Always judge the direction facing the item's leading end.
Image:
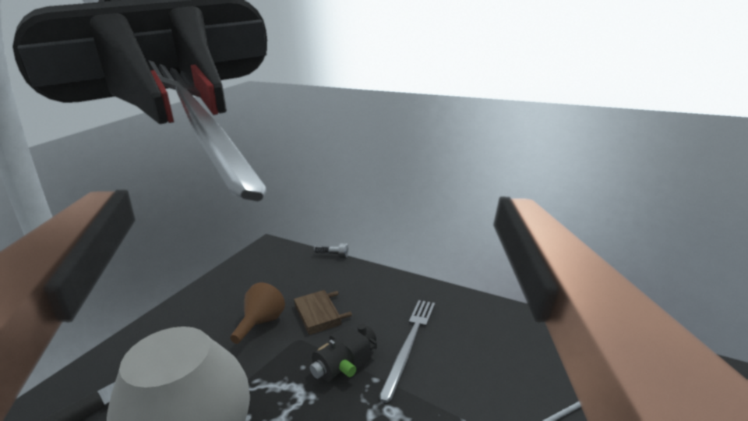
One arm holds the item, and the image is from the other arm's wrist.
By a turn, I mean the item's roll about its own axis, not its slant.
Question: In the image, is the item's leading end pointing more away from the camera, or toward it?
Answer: toward

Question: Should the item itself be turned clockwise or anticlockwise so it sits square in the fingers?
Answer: anticlockwise

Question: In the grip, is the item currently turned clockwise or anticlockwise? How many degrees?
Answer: 28° clockwise
